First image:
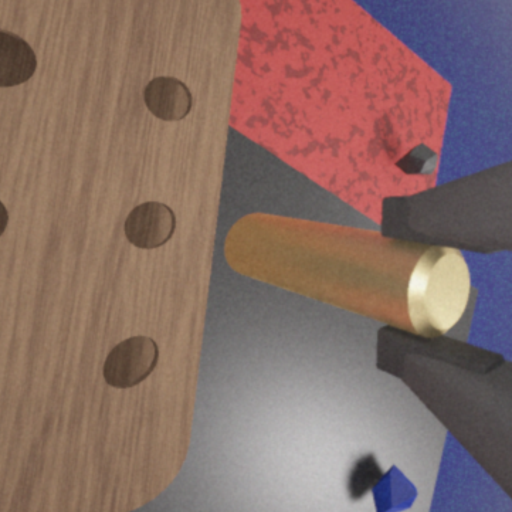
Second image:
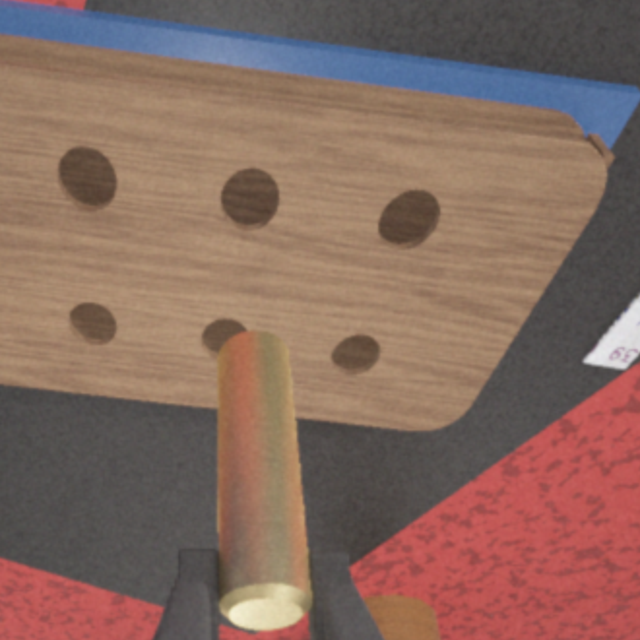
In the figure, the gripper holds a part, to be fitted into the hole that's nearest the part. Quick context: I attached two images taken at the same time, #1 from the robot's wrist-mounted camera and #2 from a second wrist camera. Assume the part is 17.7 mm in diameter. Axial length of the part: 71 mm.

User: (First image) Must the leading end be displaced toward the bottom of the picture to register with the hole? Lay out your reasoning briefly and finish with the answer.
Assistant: Leading end at (251, 243), hole at (151, 225)
Gap along the axis ≈ 71.6 mm
Pushed straight in, it lands at (143, 228)
Its miss has a component of 4.1 px toward the bottom of the picture
Scale that way ≈ 2.68 px/mm
Offset = 4.1 / 2.68 = 1.5 mm
=> no

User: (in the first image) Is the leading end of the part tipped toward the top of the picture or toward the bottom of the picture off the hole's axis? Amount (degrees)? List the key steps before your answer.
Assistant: Leading end at (251, 243)
50 mm back along its center line: (369, 271)
If it were straight, that would be at (381, 260)
The difference has a component of 12.1 px toward the bottom of the picture
At about 4.68 px/mm, that's 12.1 / 4.68 = 2.6 mm
Its back end leans asin(2.6 / 50) = 3° that way, so its leading end points toward the top of the picture
=> up, 3°

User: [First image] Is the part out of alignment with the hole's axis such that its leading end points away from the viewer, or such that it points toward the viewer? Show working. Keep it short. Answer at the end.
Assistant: If it were straight, the part would be seen about 33° from end-on
It's seen about 30° from end-on
Its back end leans 33 - 30 = 3° toward the viewer, so its leading end points away from the viewer
=> away

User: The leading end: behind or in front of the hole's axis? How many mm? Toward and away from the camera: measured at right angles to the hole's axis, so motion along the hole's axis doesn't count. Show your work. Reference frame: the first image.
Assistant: The first image: leading end at (251, 243), hole at (151, 225)
The second image: leading end at (252, 354), hole at (249, 200)
Let g be the gap along the axis, d the offset away from the first image's camera, and s the offset downward in the first image
s ≈ 1.5 mm
In the first image it looks 25.5 mm out along the axis: 0.39 g + 0.92 d - 0.01 s = 25.5
In the second image it looks 33.0 mm out along the axis: 0.43 g - 0.86 d + 0.27 s = 33.0
Solving: g = 71.0 mm, d = -2.4 mm
=> in front, 2.4 mm
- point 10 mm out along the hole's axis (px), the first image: (163, 226)
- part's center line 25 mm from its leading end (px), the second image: (256, 430)
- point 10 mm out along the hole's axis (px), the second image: (249, 217)
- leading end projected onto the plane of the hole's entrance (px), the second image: (252, 209)
